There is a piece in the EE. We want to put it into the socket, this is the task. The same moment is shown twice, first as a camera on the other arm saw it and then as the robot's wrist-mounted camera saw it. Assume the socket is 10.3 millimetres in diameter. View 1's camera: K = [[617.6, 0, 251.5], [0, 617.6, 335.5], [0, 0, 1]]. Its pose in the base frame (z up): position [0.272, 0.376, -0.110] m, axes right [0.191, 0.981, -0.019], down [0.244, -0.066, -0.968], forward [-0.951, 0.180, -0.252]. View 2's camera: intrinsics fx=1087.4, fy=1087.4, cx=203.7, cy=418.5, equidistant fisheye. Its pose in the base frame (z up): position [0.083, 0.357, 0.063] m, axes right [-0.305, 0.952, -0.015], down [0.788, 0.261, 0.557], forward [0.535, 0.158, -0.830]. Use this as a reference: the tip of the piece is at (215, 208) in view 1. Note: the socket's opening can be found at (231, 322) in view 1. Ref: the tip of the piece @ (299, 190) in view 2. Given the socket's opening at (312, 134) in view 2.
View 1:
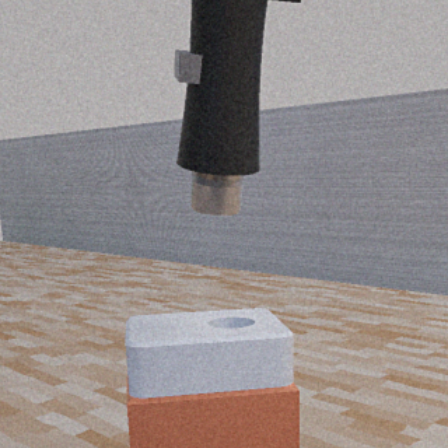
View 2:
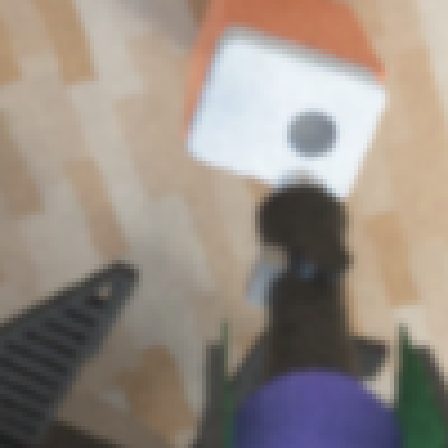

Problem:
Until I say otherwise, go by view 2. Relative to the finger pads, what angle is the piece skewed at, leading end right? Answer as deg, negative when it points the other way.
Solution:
+1

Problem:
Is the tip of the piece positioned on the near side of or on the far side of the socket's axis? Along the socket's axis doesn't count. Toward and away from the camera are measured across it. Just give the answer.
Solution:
Far side

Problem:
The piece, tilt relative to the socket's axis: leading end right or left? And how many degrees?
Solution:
4° right

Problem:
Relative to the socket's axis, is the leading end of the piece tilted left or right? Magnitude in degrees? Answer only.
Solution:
4° right

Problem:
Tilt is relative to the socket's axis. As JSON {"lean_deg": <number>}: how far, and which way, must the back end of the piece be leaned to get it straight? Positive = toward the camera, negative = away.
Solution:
{"lean_deg": 14}
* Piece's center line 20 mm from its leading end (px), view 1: (222, 103)
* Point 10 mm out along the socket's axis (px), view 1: (230, 276)
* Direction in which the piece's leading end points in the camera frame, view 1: [-0.09, 0.88, 0.47]
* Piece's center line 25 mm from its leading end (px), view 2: (305, 283)
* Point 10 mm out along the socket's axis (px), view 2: (316, 151)
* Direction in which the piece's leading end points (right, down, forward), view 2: [0.03, -0.75, 0.66]
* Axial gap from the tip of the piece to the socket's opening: 24 mm
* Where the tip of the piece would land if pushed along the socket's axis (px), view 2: (291, 144)
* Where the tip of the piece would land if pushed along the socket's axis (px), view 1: (219, 327)

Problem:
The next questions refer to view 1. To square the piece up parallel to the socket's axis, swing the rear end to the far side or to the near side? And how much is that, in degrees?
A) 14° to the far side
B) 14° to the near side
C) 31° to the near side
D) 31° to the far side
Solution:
A

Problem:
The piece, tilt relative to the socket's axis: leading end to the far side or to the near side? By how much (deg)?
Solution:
14° to the far side
